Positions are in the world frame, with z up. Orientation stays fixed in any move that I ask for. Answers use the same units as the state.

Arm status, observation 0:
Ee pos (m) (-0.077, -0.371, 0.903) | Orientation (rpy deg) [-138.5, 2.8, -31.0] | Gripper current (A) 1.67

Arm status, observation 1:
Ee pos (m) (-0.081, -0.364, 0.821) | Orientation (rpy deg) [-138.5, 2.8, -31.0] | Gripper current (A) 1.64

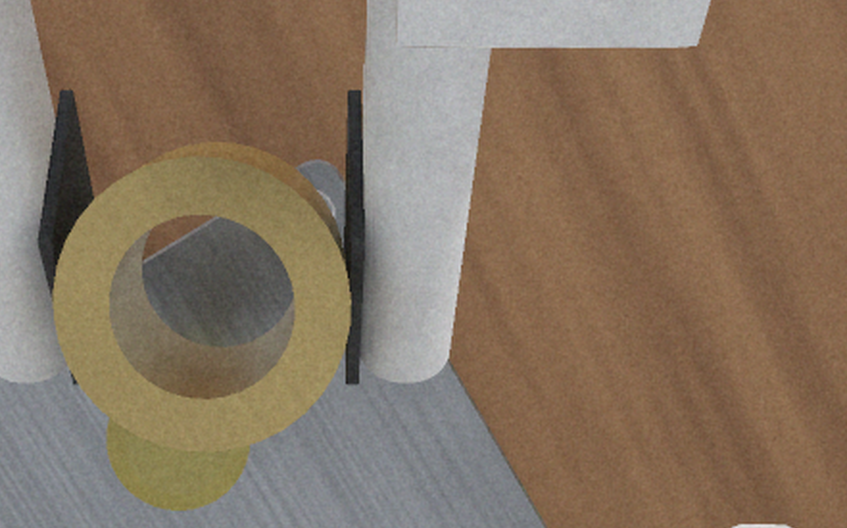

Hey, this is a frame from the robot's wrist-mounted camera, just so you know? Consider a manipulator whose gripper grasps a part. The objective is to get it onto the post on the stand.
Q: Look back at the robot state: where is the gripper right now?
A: (-0.081, -0.364, 0.821)
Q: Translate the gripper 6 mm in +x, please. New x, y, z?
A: (-0.075, -0.364, 0.821)
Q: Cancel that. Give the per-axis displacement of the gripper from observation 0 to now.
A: (-0.004, 0.007, -0.082)
